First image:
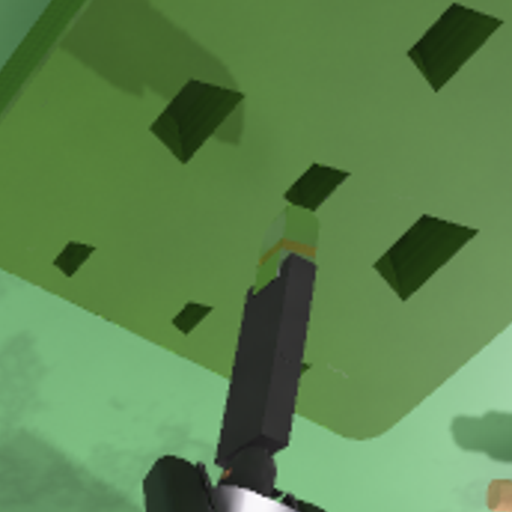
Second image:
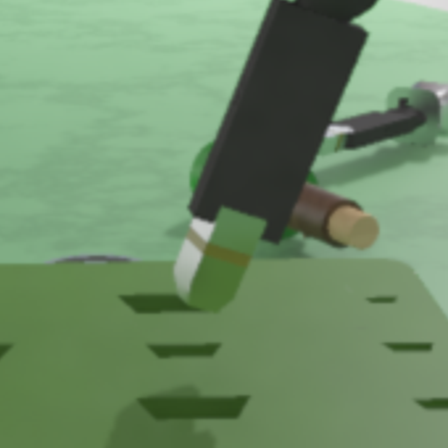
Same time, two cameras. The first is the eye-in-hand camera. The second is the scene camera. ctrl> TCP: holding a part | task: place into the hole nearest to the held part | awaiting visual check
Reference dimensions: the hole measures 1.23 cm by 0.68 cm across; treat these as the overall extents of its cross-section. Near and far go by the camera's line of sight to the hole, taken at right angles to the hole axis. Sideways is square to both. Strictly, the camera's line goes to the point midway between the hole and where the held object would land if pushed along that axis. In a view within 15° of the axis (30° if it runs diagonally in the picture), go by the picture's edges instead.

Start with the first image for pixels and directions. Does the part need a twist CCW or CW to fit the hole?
It needs an 8° twist CW.
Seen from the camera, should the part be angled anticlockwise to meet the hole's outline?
No
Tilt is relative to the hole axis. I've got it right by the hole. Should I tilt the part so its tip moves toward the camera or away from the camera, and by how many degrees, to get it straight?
Tip away from the camera, 10°
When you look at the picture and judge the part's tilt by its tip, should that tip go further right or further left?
The tip should go further left.
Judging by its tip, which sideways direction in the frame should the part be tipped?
Left
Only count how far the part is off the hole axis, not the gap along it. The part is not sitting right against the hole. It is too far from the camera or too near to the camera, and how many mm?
Too near to the camera, by 2.7 mm.
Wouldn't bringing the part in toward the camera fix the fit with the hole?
No
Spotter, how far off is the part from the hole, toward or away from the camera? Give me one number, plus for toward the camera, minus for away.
+2.7 mm
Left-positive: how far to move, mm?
-4.7 mm
